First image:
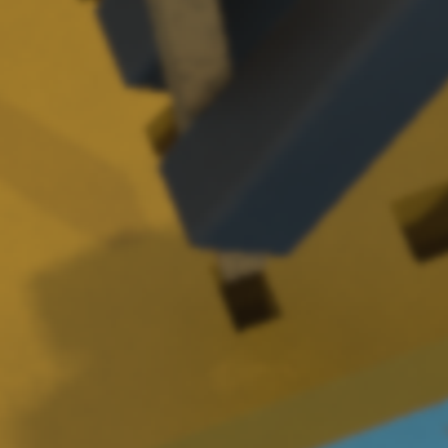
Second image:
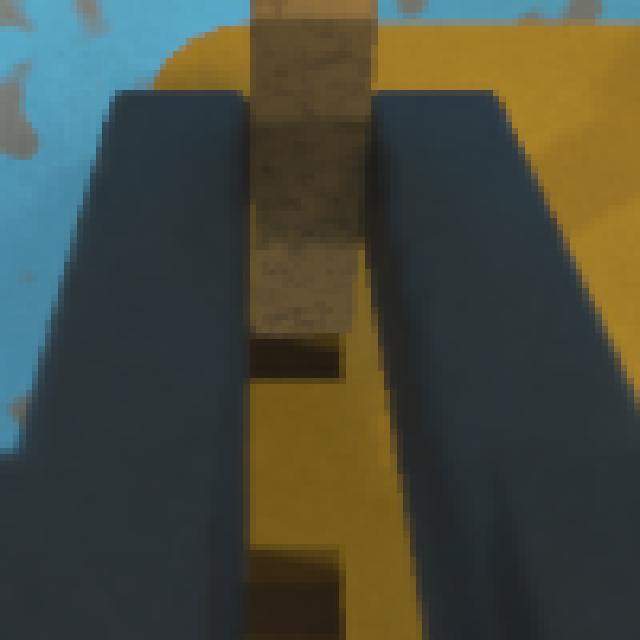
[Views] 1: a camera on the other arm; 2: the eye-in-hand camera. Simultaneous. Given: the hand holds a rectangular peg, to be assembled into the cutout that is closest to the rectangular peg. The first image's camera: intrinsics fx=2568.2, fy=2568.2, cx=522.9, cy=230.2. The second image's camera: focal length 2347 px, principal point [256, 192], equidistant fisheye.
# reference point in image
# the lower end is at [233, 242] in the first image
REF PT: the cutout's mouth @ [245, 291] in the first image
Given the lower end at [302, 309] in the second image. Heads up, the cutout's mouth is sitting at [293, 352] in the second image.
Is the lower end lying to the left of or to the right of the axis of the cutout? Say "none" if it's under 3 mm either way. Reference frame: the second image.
none

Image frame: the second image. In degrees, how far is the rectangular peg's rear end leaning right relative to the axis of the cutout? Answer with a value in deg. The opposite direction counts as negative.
0

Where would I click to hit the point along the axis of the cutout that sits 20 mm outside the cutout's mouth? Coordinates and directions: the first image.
[221, 180]

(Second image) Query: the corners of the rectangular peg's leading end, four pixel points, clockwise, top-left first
[253, 284], [351, 284], [352, 334], [253, 335]

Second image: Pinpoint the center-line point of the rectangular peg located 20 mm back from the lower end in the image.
[306, 190]

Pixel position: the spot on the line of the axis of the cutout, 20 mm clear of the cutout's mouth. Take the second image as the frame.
[297, 243]

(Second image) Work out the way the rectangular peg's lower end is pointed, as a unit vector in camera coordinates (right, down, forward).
[0.01, 0.44, 0.90]

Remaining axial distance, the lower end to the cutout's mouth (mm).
8 mm

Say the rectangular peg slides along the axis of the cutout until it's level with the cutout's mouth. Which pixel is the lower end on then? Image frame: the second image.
[300, 352]

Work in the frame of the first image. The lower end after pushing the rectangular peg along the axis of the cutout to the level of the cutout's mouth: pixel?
[243, 286]

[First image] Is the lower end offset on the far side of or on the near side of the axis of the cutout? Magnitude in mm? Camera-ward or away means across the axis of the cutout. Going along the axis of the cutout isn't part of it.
1 mm to the far side
